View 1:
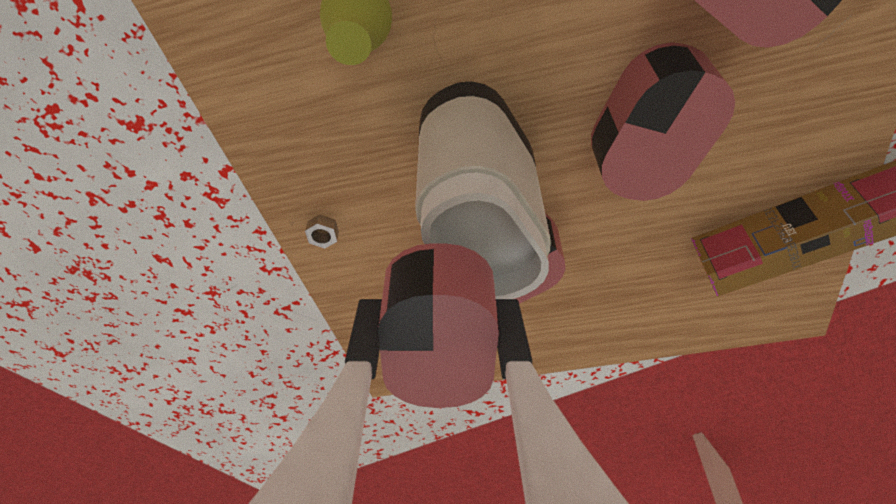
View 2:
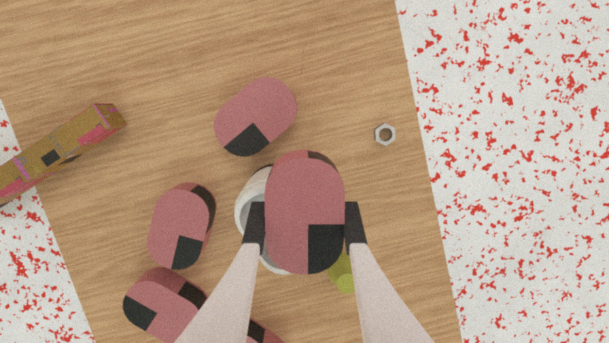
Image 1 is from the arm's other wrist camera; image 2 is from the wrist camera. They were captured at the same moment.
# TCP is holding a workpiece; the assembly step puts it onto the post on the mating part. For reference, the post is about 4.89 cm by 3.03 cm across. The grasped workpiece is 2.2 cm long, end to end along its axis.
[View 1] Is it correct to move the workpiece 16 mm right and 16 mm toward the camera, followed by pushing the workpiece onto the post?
No. Swing the workpiece's rear end 2 degrees away from the camera, pivoting on its leading end. Turn it 32 degrees counterclockwise, as seen from its rear end. Then make that move, and push it straight on.
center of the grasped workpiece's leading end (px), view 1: (439,304)
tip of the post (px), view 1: (486,252)
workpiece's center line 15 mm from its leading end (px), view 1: (438,339)
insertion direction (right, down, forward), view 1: [0.01, -0.69, 0.72]
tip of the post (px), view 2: (275,231)
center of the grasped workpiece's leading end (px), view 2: (304,203)
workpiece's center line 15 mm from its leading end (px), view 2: (304,213)
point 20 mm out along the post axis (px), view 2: (272,246)
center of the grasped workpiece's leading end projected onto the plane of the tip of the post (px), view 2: (304,199)
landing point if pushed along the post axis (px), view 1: (439,288)
